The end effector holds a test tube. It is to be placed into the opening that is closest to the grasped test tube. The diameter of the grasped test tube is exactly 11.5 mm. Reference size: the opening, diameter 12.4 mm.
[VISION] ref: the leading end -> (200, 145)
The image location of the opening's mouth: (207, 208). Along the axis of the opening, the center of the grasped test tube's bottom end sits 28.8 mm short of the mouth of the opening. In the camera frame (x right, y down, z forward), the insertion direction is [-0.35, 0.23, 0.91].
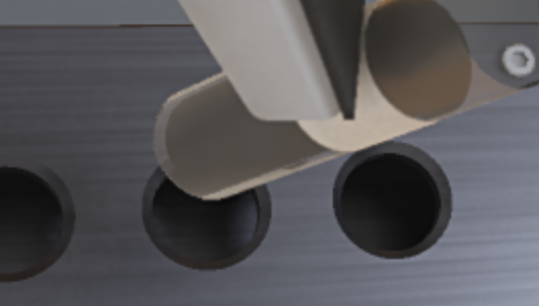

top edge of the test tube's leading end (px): (203, 96)
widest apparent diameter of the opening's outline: 109 px
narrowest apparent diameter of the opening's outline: 102 px
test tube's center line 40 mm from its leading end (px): (451, 43)
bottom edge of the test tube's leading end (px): (197, 194)

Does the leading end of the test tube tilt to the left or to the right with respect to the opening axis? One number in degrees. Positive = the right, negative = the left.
-25

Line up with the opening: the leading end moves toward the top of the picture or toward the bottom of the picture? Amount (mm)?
0.0 mm
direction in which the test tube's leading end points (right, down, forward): [-0.71, 0.20, 0.67]
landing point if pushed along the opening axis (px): (176, 205)
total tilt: 25°
